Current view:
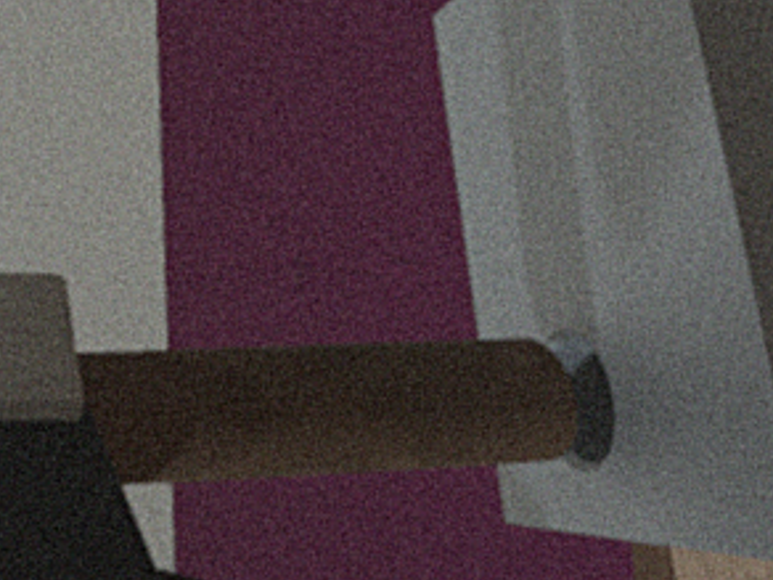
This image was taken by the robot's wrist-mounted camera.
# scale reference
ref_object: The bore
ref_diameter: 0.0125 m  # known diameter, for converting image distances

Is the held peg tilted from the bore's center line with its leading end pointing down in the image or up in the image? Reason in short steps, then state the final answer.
Leading end at [533, 398]
30 mm back along its center line: [261, 410]
If it were straight, that would be at [241, 398]
The difference has a component of 11.9 px down in the image
At about 10.44 px/mm, that's 11.9 / 10.44 = 1.1 mm
Its rear end leans asin(1.1 / 30) = 2° that way, so its leading end points up in the image
So: up
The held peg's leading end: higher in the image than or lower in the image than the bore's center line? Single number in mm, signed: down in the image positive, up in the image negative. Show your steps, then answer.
Leading end at [533, 398], bore at [574, 398]
Gap along the axis ≈ 4.1 mm
Pushed straight in, it lands at [574, 398]
Its miss has a component of 0.0 px up in the image
Scale that way ≈ 10.26 px/mm
Offset = 0.0 / 10.26 = 0.0 mm
So: 0.0
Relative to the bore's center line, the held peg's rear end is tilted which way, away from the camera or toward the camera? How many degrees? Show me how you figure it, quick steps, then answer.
If it were straight, the held peg would be seen about 63° from end-on
It's seen about 53° from end-on
Its rear end leans 63 - 53 = 10° toward the camera, so its leading end points away from the camera
So: 10 deg toward
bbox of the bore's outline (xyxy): [541, 336, 609, 463]
